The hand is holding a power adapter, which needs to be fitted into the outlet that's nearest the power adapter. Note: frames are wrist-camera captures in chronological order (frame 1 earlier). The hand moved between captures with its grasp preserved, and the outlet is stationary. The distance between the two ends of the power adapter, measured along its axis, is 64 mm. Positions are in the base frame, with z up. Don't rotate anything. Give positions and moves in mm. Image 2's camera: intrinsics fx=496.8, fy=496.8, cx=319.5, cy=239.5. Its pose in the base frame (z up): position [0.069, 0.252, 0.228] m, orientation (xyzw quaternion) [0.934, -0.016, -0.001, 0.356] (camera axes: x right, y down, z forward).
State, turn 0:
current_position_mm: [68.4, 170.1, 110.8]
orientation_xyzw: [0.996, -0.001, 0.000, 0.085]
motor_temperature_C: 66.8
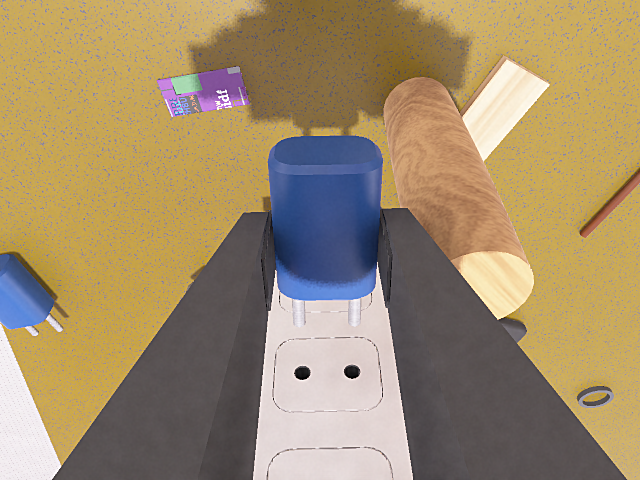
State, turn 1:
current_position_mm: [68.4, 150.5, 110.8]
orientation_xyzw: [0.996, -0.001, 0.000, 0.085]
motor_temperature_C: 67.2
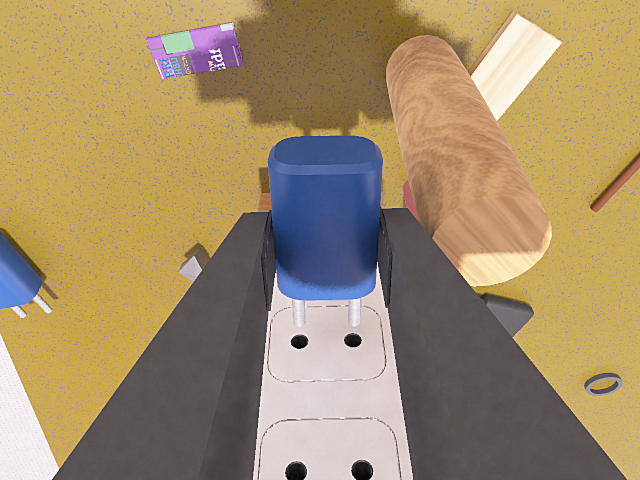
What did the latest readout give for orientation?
[0.996, -0.001, 0.000, 0.085]
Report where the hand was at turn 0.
[68.4, 170.1, 110.8]
